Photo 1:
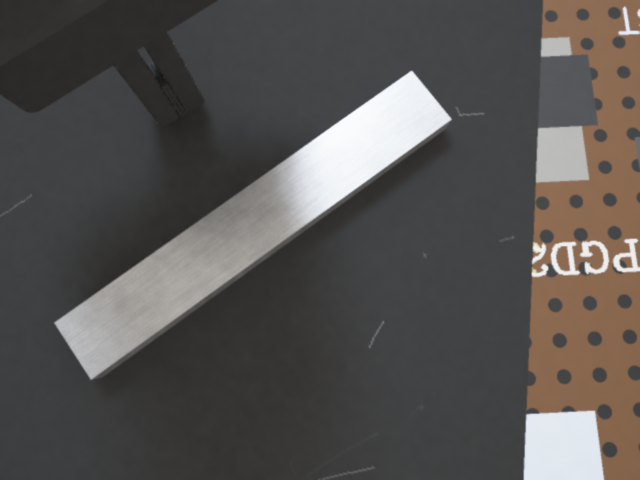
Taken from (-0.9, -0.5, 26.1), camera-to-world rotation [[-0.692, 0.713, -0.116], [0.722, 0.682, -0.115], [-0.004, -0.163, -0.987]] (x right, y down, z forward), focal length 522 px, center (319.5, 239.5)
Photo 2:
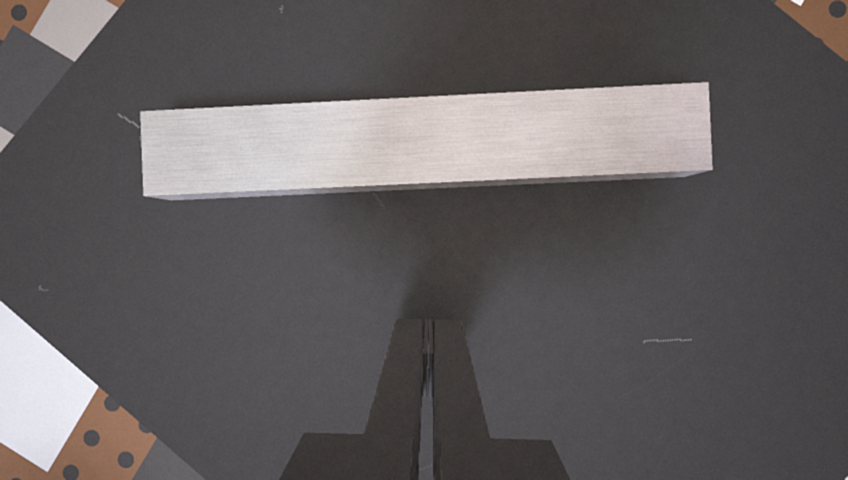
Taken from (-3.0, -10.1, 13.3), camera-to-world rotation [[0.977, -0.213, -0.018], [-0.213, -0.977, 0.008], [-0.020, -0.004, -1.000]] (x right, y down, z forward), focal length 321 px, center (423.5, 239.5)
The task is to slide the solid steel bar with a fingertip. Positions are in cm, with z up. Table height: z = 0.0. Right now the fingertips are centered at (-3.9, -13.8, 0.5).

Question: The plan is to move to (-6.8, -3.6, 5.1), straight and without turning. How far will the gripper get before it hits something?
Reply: All the way
